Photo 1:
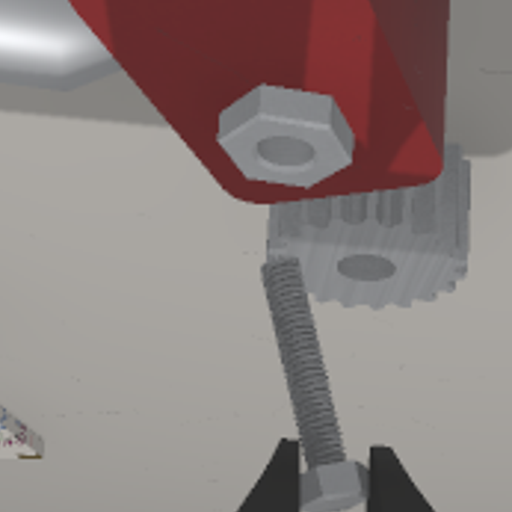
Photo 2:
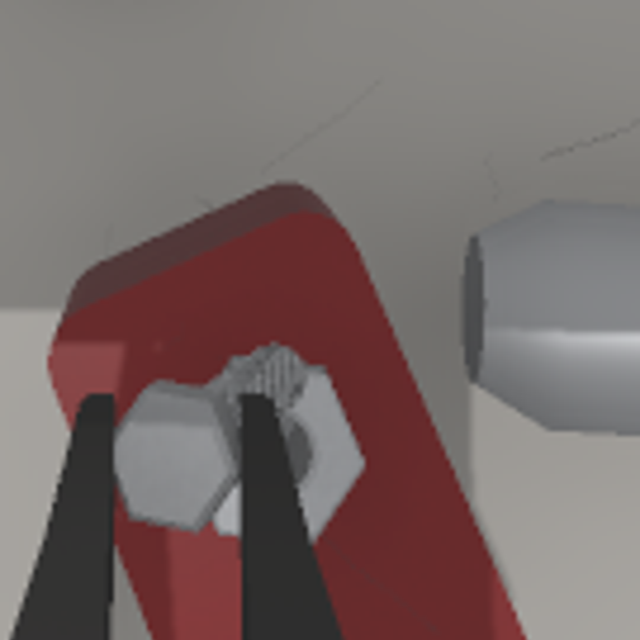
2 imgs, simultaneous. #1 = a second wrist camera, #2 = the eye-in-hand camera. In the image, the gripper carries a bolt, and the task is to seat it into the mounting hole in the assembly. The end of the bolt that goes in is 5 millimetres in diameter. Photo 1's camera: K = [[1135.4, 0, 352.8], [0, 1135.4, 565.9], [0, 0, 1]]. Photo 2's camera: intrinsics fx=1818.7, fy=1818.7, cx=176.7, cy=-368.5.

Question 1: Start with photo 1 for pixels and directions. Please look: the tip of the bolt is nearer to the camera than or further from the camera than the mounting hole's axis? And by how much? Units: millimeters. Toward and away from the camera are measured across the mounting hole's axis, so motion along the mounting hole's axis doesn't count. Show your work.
Photo 1: tip at (279, 264), mounting hole at (285, 155)
Photo 2: tip at (276, 376), mounting hole at (273, 454)
Let g be the gap along the axis, d the offset away from photo 1's camera, and s the offset to the right in photo 1
s ≈ 0.2 mm
In photo 1 it looks 12.3 mm out along the axis: 0.86 g + 0.51 d = 12.3
In photo 2 it looks -5.4 mm out along the axis: 0.22 g - 0.95 d - 0.22 s = -5.4
Solving: g = 9.6 mm, d = 7.9 mm
So: Further, 7.9 mm

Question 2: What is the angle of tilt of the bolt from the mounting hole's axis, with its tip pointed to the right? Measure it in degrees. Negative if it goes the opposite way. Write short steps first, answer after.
Tip at (279, 264)
20 mm back along its center line: (317, 423)
If it were straight, that would be at (268, 426)
The difference has a component of 48.5 px to the right
At about 8.67 px/mm, that's 48.5 / 8.67 = 5.6 mm
Its rear end leans asin(5.6 / 20) = 16° that way, so its tip points to the left
So: -16

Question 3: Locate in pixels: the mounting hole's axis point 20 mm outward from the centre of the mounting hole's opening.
(274, 320)

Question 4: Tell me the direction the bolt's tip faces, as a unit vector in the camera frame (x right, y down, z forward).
[-0.23, -0.96, 0.16]

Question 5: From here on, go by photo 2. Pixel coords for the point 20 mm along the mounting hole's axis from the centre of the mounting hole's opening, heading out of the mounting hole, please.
(287, 520)

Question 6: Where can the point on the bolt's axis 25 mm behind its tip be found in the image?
(189, 445)

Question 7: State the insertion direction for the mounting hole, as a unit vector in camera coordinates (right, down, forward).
[0.00, 0.21, 0.98]

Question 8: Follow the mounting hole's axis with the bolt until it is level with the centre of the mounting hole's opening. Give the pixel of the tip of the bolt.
(270, 354)

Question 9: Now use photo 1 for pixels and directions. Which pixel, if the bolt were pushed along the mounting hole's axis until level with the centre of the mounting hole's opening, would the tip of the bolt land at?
(284, 190)
